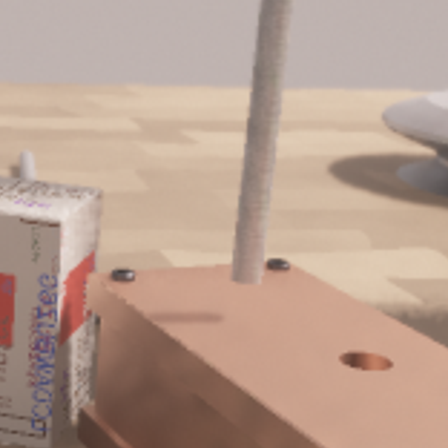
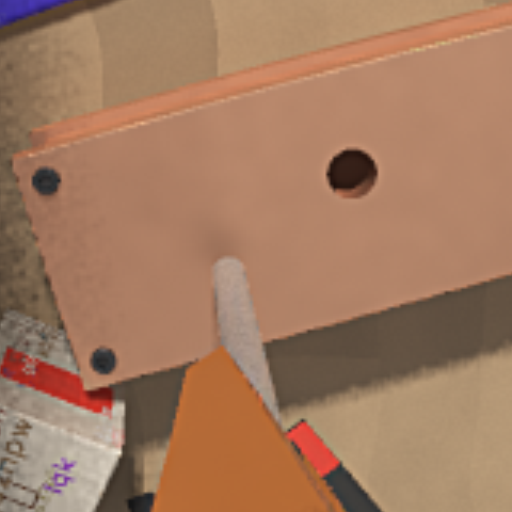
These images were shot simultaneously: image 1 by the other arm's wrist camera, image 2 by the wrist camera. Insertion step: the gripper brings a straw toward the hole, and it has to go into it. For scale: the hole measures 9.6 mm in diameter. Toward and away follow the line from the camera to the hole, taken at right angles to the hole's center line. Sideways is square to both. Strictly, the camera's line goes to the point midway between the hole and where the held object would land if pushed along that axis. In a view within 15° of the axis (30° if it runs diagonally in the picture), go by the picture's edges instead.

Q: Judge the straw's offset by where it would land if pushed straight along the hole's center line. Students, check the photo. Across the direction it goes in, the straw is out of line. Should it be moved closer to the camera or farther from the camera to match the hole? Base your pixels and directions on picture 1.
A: Closer
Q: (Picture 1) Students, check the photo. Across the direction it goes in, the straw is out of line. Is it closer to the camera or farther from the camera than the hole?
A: Farther
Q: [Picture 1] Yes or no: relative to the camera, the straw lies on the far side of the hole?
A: Yes
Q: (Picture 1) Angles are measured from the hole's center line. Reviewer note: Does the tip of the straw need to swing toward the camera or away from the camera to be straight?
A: The tip needs to swing 2° away from the camera.
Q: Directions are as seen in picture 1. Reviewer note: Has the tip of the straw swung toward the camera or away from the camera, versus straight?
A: The tip has swung 2° toward the camera.
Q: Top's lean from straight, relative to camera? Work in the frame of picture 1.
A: 2° away from the camera.
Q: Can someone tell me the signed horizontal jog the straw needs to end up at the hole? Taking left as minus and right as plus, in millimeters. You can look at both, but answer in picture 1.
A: +23.3 mm
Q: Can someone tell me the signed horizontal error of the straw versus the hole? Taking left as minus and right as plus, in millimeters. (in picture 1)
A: -23.3 mm
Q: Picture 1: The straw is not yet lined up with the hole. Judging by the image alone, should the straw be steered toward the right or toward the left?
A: Toward the right
